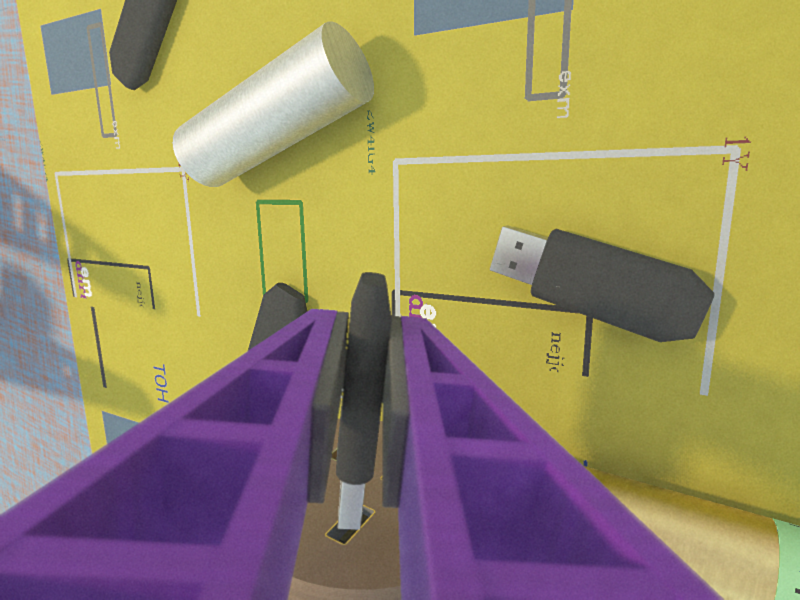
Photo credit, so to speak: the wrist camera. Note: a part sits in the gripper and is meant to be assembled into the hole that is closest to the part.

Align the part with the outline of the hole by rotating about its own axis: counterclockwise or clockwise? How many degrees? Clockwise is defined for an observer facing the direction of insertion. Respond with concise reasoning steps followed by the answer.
Across its tip, its midline runs from (338, 509) to (360, 510)
Matched to the hole, that would run from (340, 505) to (358, 514)
So it's rolled about 33° counterclockwise
Final answer: 33 deg clockwise

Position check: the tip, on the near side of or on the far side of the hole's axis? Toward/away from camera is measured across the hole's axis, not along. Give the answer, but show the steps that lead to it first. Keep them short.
Tip at (349, 509), hole at (351, 522)
Gap along the axis ≈ 7.4 mm
Pushed straight in, it lands at (346, 538)
Its miss has a component of 16.1 px to the near side
Scale that way ≈ 3.35 px/mm
Offset = 16.1 / 3.35 = 4.8 mm
Final answer: Near side

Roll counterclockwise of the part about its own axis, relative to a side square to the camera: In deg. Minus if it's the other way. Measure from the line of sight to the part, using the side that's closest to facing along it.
3

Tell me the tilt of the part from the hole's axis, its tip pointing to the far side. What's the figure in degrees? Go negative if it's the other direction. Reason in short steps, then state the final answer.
If it were straight, the part would be seen about 51° from end-on
It's seen about 52° from end-on
Its rear end leans 52 - 51 = 1° to the far side, so its tip points to the near side
Final answer: -1

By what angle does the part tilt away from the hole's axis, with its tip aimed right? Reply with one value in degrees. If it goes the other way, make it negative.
-1

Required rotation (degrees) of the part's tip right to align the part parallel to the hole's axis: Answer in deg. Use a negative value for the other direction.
1

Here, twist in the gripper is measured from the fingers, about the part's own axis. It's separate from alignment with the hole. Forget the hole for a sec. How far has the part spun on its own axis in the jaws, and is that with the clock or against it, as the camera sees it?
3 degrees against the clock

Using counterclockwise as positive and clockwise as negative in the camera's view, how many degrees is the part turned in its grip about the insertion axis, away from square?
+3°

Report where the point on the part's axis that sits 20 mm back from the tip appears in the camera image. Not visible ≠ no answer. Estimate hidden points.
(358, 423)

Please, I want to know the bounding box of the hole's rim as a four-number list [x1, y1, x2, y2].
[325, 503, 374, 544]

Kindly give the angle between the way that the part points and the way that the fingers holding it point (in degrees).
92

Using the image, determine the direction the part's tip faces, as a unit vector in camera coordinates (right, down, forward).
[-0.12, 0.96, 0.26]
